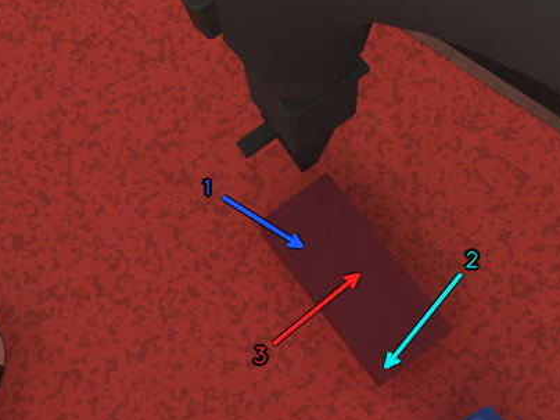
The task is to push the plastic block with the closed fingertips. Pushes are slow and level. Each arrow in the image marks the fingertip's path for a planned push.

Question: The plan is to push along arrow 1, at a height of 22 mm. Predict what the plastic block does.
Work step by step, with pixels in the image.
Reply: The push goes from [224, 197] to [301, 246].
In the image, it goes mostly right.
The center of mass is at [352, 280].
The push's line passes through the center of mass.
Pushing right, through the center of mass, slides it with almost no turn.
Answer: It slides along with almost no turn.
